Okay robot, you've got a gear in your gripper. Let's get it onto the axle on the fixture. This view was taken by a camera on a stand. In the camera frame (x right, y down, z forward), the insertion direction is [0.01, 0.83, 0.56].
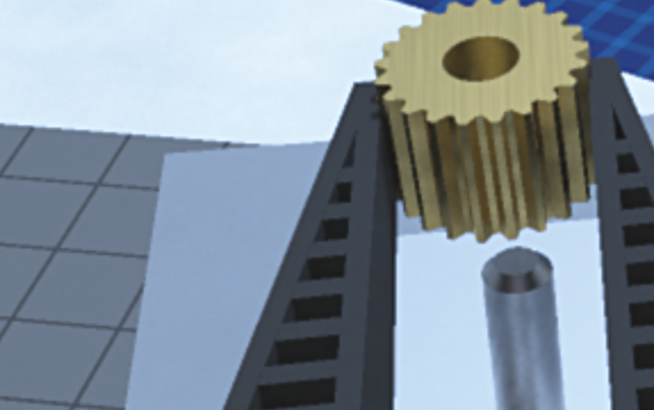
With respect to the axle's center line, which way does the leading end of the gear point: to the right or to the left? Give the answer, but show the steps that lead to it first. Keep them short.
Leading end at (498, 175)
20 mm back along its center line: (482, 66)
If it were straight, that would be at (486, 63)
The difference has a component of 4.9 px to the left
At about 7.03 px/mm, that's 4.9 / 7.03 = 0.7 mm
Its tail end leans asin(0.7 / 20) = 2° that way, so its leading end points to the right
Final answer: Right
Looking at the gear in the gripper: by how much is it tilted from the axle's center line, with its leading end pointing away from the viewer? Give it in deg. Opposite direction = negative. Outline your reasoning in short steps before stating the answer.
If it were straight, the gear would be seen about 54° from end-on
It's seen about 52° from end-on
Its tail end leans 54 - 52 = 2° toward the viewer, so its leading end points away from the viewer
Final answer: 2
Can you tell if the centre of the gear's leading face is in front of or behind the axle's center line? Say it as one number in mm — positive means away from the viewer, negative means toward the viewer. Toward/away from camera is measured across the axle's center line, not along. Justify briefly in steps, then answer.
Leading end at (498, 175), axle at (516, 260)
Gap along the axis ≈ 15.9 mm
Pushed straight on, it lands at (507, 259)
Its miss has a component of 2.5 px away from the viewer
Scale that way ≈ 4.11 px/mm
Offset = 2.5 / 4.11 = 0.6 mm
Final answer: 0.6
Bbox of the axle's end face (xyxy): [493, 246, 539, 275]
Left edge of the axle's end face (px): (493, 263)
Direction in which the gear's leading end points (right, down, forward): [0.04, 0.80, 0.59]
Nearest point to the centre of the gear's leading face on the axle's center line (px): (507, 177)
